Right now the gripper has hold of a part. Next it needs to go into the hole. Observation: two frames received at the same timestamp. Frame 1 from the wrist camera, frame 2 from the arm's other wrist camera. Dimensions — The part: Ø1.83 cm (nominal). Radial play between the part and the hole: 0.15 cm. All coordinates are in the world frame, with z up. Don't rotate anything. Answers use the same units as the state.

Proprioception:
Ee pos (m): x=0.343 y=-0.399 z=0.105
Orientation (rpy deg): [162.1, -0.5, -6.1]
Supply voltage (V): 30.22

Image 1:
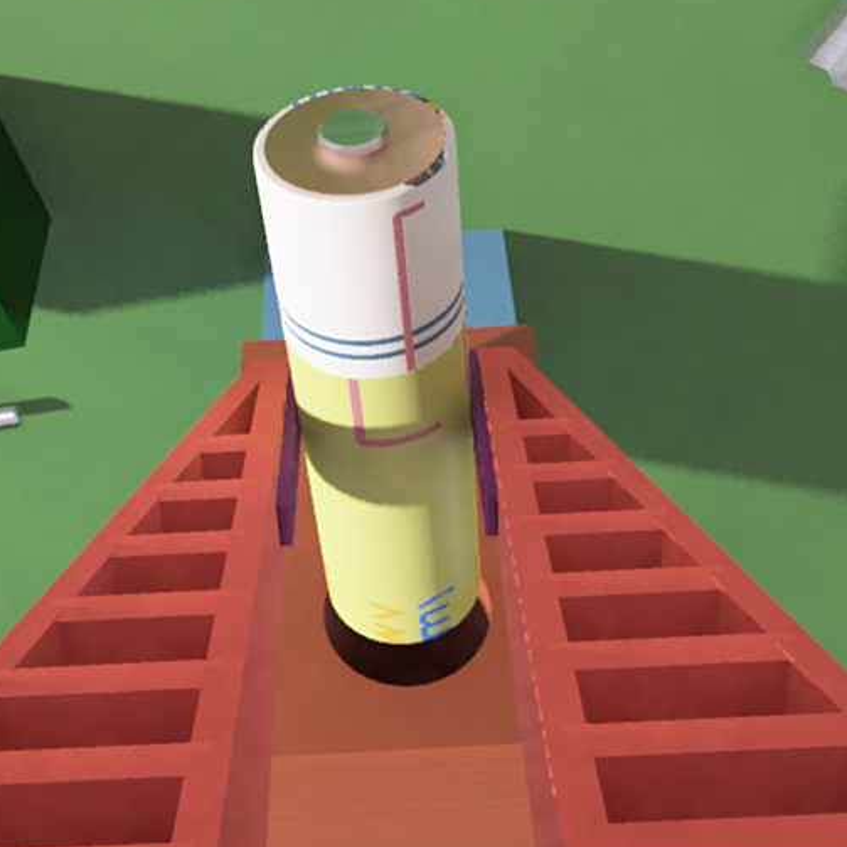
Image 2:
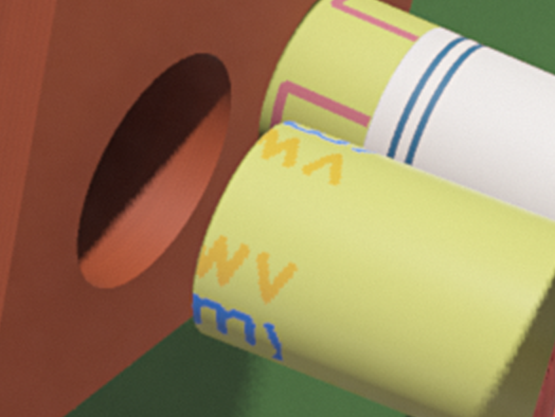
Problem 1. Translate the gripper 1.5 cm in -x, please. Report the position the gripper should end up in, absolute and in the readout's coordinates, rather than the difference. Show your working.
Now at x=0.343 y=-0.399 z=0.105
Move by x=-0.015 y=0.000 z=0.000
x: 0.343 - 0.015 = 0.328
y: -0.399 + 0.000 = -0.399
z: 0.105 + 0.000 = 0.105
Final answer: x=0.328 y=-0.399 z=0.105
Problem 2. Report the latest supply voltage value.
30.22 V
